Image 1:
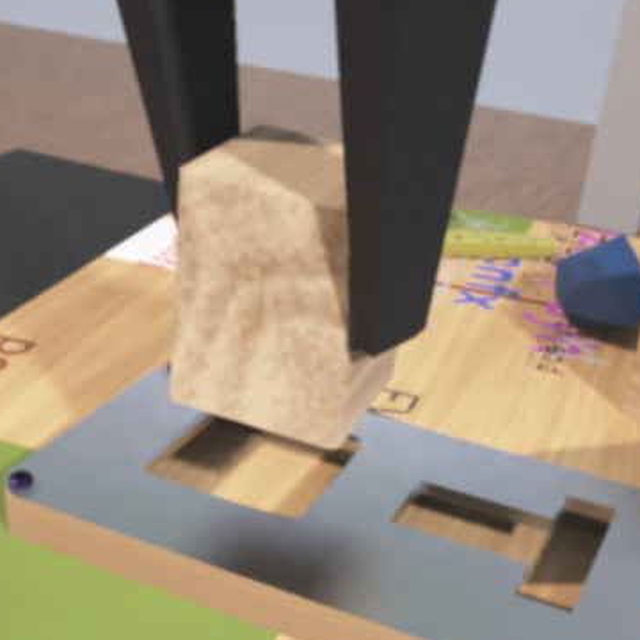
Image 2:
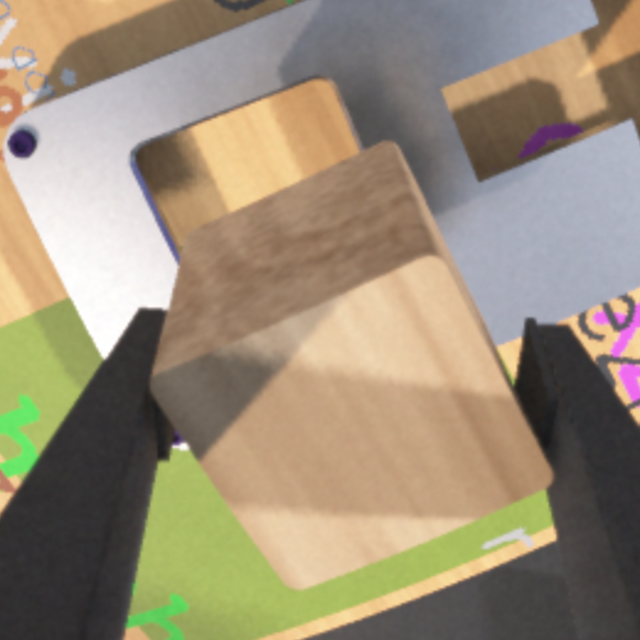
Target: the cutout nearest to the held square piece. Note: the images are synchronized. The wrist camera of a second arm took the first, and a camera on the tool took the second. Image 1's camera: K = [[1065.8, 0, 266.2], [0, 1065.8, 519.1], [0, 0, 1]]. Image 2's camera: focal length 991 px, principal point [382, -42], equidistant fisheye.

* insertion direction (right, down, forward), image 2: [-0.05, -0.11, 0.99]
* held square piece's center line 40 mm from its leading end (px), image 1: [305, 207]
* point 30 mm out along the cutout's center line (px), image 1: [261, 339]
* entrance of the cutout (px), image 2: [268, 210]
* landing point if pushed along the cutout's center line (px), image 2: [337, 229]
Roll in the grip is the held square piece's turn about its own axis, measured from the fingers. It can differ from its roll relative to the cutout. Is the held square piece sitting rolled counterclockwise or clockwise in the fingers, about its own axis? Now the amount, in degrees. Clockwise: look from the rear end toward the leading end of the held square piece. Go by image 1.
counterclockwise, 28.6°
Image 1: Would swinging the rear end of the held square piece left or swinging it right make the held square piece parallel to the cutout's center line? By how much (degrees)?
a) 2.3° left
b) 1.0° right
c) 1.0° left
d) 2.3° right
a
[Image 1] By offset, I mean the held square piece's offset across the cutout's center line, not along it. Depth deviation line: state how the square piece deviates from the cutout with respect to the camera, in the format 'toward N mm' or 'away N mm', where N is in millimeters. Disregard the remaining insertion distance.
toward 12.1 mm
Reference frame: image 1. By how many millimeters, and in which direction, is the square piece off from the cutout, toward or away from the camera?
12.1 mm toward the camera
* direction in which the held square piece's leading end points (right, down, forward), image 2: [-0.10, -0.10, 0.99]
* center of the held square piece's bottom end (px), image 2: [337, 283]
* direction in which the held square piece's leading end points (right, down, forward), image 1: [-0.09, 0.81, 0.58]
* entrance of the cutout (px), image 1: [255, 453]
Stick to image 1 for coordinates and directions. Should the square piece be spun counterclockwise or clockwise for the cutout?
Clockwise
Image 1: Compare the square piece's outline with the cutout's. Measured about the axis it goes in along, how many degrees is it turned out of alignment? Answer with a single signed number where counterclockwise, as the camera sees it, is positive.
+3.5 degrees
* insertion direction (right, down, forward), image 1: [-0.05, 0.83, 0.56]
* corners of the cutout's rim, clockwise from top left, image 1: [138, 467], [222, 399], [364, 440], [294, 518]
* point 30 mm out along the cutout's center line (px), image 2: [257, 275]
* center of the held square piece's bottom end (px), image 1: [285, 386]
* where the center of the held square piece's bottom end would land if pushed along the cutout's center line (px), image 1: [278, 481]
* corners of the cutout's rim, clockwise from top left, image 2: [128, 152], [326, 75], [407, 263], [216, 331]
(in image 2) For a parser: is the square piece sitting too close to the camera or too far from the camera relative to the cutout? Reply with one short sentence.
It is too far from the camera.
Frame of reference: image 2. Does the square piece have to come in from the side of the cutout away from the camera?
Yes
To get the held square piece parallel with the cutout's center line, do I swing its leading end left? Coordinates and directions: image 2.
no
